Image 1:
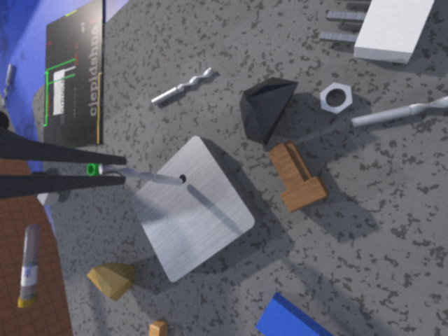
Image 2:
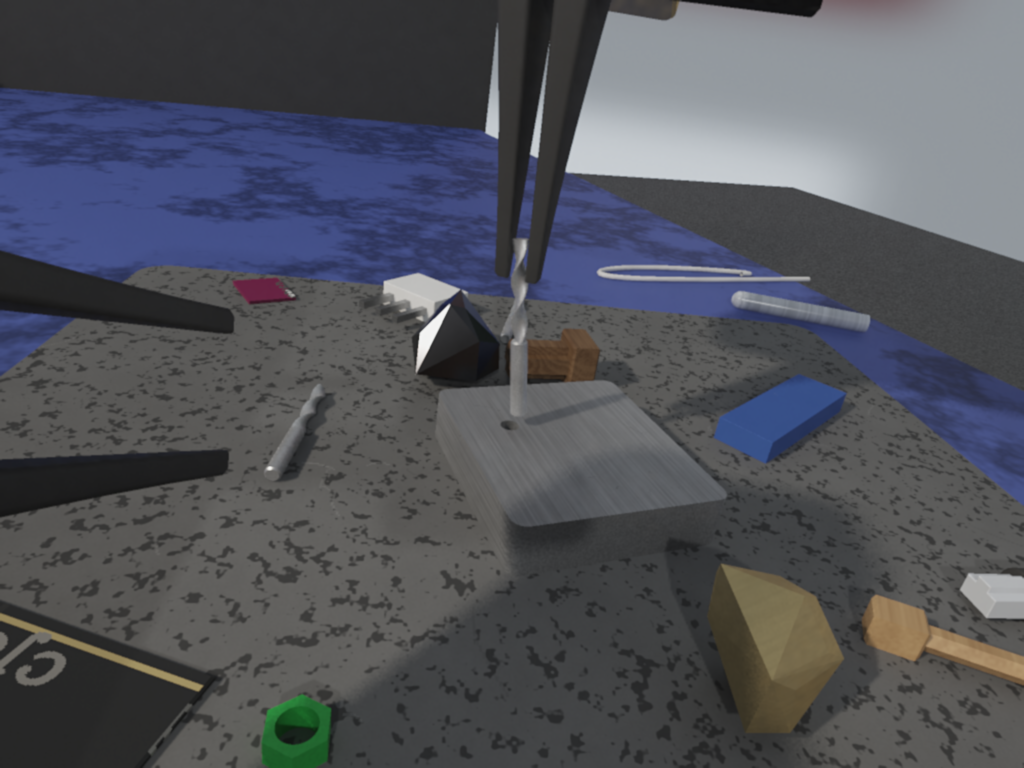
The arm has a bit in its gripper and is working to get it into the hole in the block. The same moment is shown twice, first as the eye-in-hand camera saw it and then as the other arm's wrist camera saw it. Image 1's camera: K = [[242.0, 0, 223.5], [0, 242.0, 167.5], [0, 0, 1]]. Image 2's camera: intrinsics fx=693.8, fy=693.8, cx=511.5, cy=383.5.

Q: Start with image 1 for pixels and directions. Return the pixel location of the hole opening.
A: [182, 178]
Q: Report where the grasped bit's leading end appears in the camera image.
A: [179, 182]
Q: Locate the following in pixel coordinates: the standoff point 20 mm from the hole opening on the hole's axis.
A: [163, 179]
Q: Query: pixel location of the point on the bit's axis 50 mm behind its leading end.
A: [119, 171]
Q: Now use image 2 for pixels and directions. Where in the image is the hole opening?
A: [509, 425]
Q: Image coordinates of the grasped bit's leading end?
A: [518, 414]
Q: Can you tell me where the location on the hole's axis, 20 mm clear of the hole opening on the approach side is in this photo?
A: [517, 373]
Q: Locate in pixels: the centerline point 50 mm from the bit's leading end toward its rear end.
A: [519, 273]
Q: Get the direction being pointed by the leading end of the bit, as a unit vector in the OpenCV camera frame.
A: [0.00, 0.90, 0.43]
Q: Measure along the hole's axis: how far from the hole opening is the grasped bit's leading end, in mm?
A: 4.6 mm
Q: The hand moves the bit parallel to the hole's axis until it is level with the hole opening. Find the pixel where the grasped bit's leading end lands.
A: [516, 425]
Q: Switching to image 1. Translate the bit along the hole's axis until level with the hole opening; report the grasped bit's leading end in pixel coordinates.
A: [183, 182]
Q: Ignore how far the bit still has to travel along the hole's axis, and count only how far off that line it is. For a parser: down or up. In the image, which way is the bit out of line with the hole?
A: down
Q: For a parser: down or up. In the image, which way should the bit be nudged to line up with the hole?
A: up
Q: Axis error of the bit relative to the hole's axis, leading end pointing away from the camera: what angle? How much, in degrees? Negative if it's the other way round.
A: -1
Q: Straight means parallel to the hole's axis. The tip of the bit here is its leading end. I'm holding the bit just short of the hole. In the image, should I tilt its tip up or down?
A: Up
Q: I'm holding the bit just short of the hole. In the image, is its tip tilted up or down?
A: Down
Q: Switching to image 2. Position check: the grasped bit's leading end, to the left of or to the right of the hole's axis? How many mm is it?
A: Right, 2.5 mm
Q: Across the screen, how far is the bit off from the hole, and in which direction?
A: 2.5 mm to the right
